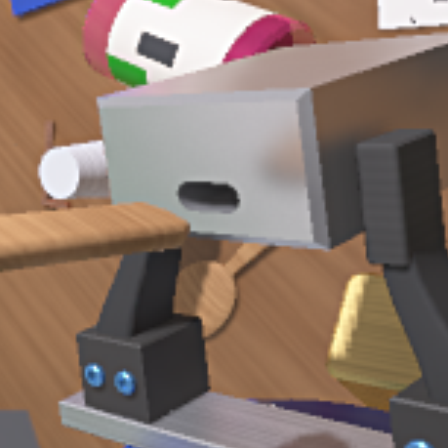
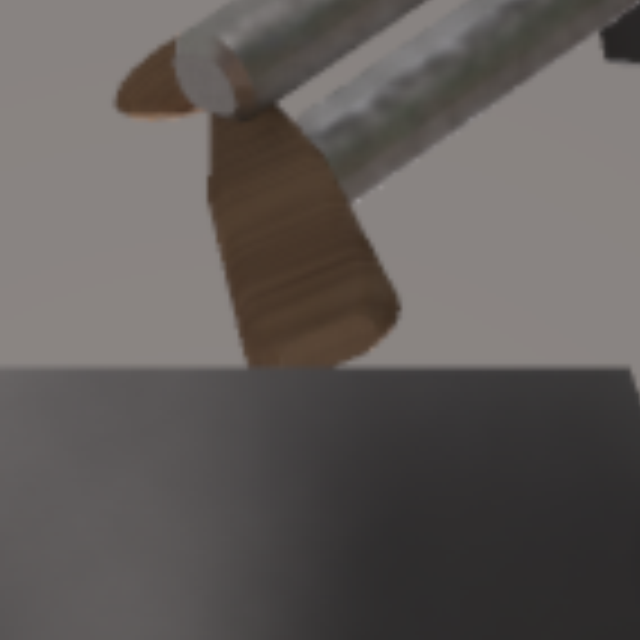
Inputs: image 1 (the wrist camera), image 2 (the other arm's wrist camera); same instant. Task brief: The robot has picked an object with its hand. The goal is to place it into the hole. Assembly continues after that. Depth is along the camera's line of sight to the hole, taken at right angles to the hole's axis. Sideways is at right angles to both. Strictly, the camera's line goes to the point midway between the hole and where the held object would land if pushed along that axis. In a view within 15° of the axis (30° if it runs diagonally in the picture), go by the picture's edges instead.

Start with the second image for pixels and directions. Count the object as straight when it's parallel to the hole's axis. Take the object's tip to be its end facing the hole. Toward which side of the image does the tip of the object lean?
Right

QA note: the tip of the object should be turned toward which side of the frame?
Left

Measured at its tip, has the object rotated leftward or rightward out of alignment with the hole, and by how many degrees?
Rightward, 5°

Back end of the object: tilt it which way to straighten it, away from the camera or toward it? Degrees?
Toward the camera, 9°

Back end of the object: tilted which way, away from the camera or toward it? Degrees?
Away from the camera, 9°

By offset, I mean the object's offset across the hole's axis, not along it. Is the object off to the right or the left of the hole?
It's off to the right.

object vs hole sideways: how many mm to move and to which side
4.3 mm, left

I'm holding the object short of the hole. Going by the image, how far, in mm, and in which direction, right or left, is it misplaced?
4.3 mm, right
